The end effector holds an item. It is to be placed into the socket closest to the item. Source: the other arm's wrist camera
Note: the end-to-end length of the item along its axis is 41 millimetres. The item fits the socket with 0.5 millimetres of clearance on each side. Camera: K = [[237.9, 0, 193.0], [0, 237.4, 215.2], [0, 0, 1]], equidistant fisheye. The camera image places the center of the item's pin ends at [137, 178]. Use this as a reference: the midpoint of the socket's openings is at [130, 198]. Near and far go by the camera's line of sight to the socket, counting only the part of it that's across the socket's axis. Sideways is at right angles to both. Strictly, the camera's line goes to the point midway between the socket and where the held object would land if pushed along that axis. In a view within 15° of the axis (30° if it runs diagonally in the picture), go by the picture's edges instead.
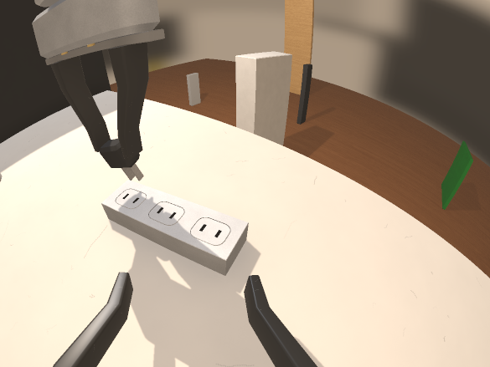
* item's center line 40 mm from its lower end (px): [112, 143]
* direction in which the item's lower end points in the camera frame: [0.40, 0.64, 0.65]
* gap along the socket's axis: 13.4 mm
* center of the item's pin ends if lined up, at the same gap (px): [126, 186]
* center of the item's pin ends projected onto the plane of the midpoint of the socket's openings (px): [140, 189]
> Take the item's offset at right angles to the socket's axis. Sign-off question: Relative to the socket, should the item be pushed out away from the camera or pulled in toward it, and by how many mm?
In toward the camera, 7.4 mm
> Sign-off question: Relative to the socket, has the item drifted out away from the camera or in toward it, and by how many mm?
Out away from the camera, 7.4 mm
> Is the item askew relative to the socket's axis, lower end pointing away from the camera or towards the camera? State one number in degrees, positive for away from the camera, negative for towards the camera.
-8
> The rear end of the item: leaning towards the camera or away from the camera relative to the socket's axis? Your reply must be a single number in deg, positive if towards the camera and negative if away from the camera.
-8
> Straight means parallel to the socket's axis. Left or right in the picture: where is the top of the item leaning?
Left
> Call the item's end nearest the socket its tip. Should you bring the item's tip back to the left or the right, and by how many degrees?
The left, 17°
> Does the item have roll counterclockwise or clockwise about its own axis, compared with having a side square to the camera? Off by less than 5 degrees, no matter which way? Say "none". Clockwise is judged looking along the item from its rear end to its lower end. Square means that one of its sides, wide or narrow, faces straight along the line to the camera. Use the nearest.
counterclockwise
